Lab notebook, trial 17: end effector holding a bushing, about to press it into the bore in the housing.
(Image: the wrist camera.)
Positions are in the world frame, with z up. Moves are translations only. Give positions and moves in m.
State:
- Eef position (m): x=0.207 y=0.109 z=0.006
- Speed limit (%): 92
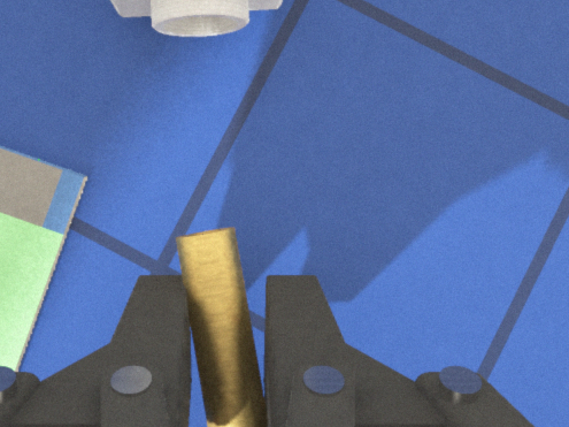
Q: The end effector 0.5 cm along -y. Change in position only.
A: x=0.000 y=-0.005 z=0.000
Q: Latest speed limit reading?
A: 92%
